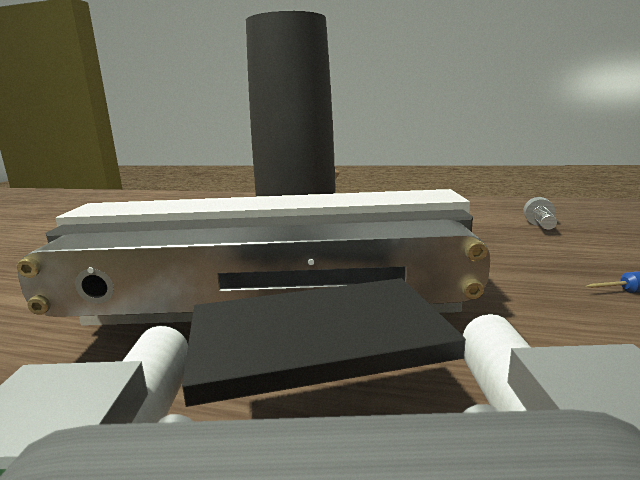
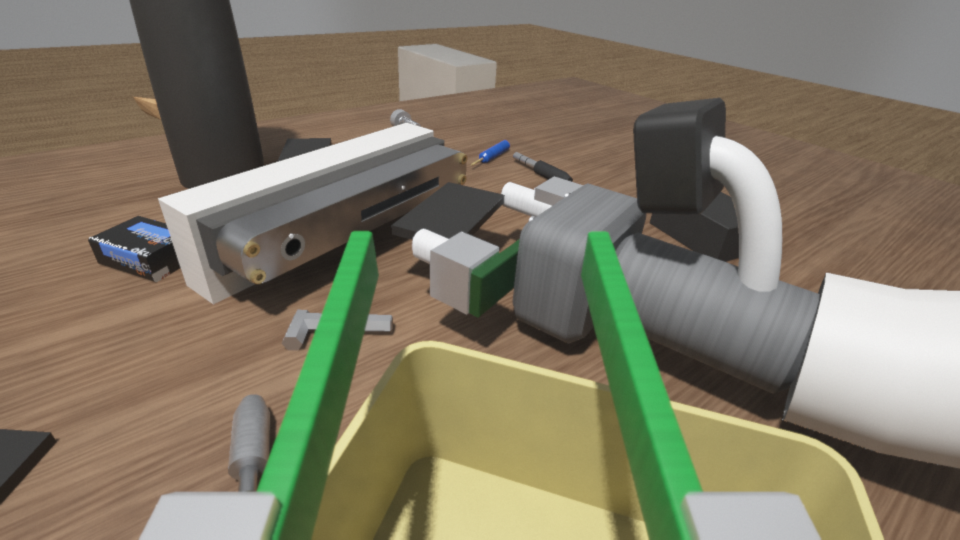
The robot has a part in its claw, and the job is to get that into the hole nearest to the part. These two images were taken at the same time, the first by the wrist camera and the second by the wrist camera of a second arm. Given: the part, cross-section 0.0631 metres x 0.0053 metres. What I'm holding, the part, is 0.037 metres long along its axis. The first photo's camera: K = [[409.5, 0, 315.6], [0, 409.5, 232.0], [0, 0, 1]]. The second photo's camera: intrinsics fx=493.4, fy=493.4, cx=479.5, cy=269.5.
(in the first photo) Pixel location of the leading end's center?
[303, 298]
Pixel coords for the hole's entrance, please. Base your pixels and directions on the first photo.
[311, 278]
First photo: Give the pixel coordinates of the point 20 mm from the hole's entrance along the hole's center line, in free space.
[311, 306]
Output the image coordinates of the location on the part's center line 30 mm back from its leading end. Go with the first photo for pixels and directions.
[326, 353]
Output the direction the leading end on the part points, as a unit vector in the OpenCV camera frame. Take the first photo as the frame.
[-0.21, -0.28, 0.94]
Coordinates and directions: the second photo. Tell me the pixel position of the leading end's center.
[422, 205]
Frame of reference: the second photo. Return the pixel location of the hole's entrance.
[403, 197]
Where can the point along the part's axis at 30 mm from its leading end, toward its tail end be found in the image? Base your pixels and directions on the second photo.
[471, 218]
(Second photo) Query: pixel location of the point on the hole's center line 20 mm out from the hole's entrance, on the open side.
[429, 207]
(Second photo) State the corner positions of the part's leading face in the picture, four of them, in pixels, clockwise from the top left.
[391, 225], [448, 181], [447, 190], [391, 234]
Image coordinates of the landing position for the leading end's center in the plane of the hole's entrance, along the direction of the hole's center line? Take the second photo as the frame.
[400, 197]
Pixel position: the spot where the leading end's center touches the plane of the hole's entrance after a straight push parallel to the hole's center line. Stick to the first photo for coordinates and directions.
[304, 276]
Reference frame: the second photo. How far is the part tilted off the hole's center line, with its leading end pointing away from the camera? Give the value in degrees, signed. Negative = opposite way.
-10
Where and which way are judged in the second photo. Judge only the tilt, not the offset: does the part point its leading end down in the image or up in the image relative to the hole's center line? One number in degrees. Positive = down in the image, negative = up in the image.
7
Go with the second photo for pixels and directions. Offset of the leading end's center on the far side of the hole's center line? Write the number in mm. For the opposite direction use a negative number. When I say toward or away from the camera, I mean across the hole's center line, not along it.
-2
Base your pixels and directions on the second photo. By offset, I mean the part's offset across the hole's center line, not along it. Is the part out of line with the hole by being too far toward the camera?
Yes
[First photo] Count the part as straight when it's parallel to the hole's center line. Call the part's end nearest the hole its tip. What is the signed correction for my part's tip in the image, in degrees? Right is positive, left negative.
12°
